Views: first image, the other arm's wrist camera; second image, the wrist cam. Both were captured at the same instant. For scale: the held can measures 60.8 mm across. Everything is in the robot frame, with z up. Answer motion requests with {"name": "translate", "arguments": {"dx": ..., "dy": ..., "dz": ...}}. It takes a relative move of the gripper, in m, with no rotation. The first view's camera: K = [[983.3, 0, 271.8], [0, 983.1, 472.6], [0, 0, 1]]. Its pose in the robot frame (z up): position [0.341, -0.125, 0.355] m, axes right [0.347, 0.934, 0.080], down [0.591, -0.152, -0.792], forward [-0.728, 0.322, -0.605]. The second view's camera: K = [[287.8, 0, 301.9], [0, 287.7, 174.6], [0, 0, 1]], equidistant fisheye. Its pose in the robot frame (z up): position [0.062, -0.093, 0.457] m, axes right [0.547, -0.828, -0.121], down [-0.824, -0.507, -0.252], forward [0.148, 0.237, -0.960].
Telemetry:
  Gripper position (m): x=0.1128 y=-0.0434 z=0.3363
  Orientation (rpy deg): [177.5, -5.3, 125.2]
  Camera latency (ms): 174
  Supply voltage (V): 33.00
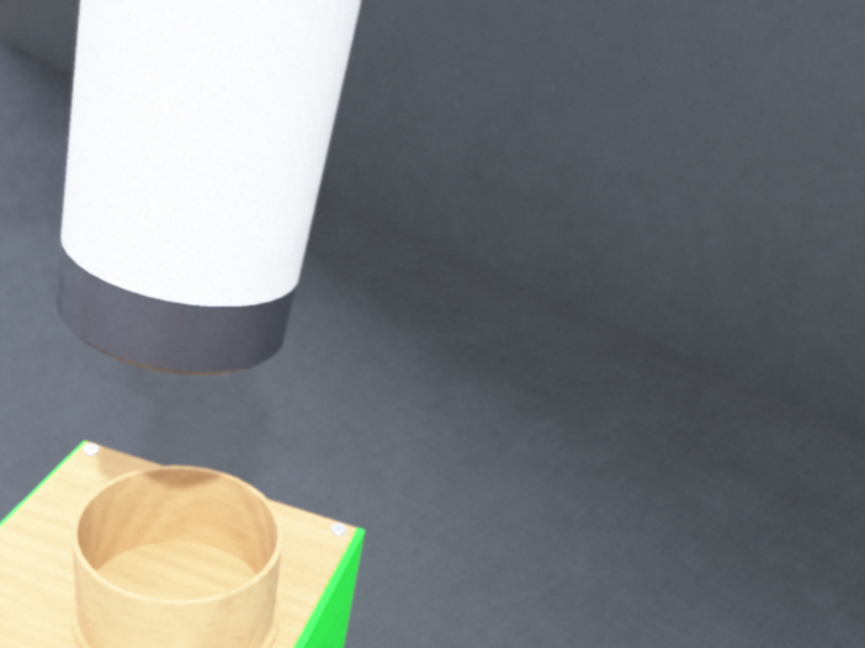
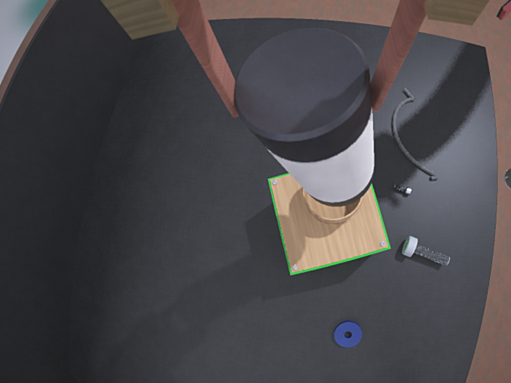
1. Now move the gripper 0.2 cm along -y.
{"name": "translate", "arguments": {"dx": 0.0000, "dy": -0.0020, "dz": 0.0000}}
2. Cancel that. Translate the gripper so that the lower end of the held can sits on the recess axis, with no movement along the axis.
{"name": "translate", "arguments": {"dx": -0.0024, "dy": 0.0043, "dz": 0.0000}}
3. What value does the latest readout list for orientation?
[177.5, -5.3, 125.2]
